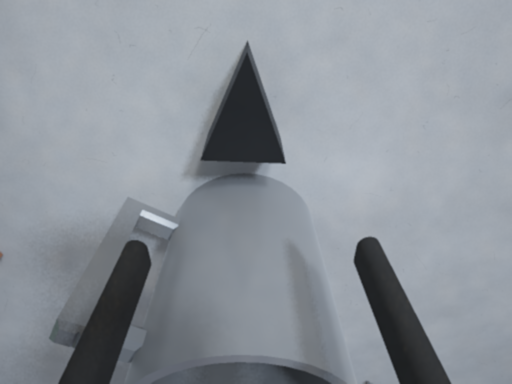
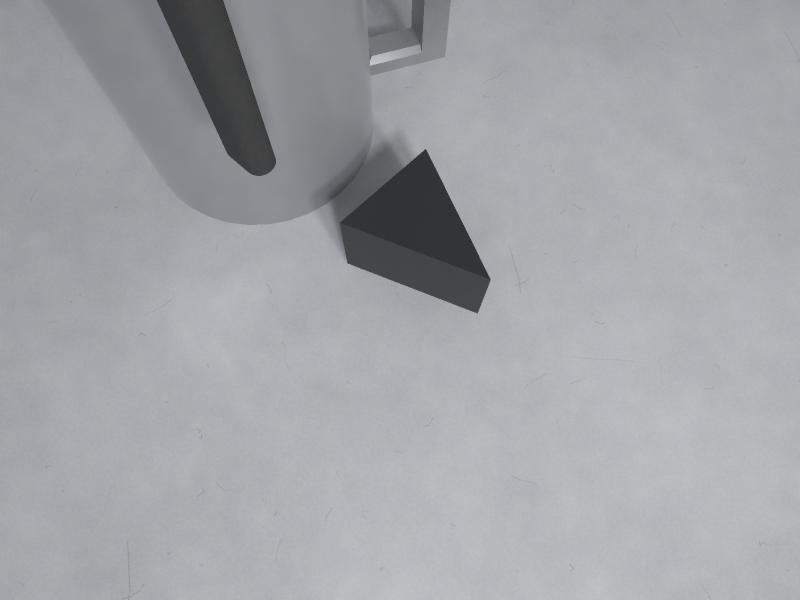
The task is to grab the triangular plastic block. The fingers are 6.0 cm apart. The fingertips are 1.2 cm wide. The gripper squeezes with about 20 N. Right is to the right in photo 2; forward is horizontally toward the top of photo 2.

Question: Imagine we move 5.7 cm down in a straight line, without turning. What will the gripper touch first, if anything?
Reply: Nothing
